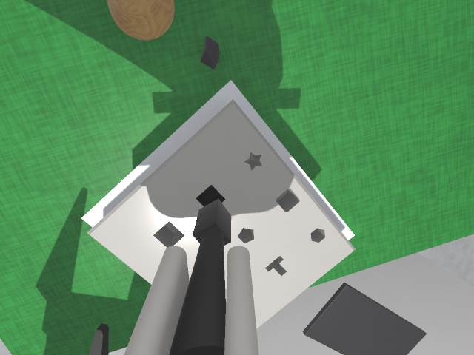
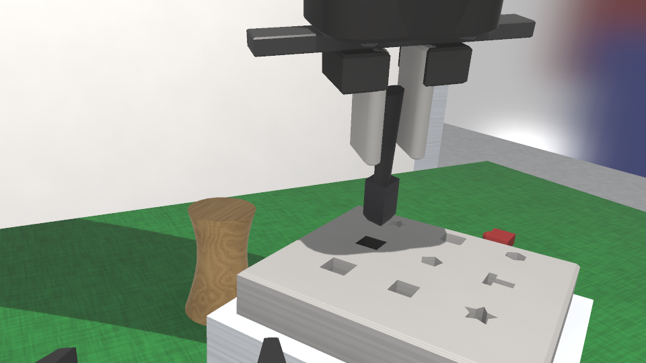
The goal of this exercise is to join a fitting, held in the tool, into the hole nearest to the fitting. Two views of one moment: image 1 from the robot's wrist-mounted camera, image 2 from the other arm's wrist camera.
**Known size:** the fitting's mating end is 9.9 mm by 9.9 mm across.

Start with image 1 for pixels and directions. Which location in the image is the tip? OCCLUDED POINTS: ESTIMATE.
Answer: [215, 208]
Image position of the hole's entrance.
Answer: [210, 198]
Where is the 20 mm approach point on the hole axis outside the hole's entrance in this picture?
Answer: [211, 215]
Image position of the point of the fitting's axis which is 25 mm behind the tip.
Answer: [210, 248]
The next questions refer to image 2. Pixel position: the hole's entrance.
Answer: [371, 242]
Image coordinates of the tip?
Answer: [378, 219]
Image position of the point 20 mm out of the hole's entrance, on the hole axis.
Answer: [375, 199]
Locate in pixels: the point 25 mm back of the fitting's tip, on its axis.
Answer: [383, 168]
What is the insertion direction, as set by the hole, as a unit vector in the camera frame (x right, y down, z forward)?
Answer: [-0.06, 0.95, 0.32]
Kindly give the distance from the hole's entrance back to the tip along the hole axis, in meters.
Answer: 0.011 m
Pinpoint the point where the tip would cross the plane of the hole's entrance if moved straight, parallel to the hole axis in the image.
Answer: [376, 243]
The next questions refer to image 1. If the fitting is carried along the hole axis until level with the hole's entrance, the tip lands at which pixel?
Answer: [215, 200]
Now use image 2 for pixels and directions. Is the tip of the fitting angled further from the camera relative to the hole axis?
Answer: yes
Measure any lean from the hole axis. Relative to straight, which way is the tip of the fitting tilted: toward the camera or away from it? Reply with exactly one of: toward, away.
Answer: away
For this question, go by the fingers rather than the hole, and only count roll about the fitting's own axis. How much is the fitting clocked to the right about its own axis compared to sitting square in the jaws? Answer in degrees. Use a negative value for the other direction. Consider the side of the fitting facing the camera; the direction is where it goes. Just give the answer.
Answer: +32
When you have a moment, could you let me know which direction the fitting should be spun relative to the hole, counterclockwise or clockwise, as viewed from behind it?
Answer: Counterclockwise
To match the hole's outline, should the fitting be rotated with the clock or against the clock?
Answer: against
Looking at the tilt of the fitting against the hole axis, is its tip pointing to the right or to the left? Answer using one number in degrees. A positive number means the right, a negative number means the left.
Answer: +1
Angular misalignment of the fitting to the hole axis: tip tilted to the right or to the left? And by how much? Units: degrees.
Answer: right, 1°
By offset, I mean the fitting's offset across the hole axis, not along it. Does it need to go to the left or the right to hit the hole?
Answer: left
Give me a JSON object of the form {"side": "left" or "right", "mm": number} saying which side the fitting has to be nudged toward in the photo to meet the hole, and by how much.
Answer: {"side": "left", "mm": 2}
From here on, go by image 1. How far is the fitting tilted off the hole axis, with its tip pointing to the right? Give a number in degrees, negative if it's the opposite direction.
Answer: +6
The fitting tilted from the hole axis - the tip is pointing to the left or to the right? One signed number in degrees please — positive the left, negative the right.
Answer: -6
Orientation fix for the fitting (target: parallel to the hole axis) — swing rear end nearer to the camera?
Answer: yes
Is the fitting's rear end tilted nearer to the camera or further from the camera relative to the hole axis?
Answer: further
